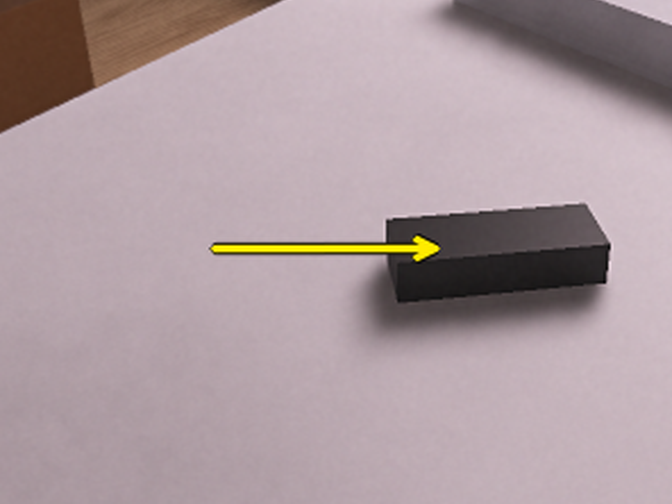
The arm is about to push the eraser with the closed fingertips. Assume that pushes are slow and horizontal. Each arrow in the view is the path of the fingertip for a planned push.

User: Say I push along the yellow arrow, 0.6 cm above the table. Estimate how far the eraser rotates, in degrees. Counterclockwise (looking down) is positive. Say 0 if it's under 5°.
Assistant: 0
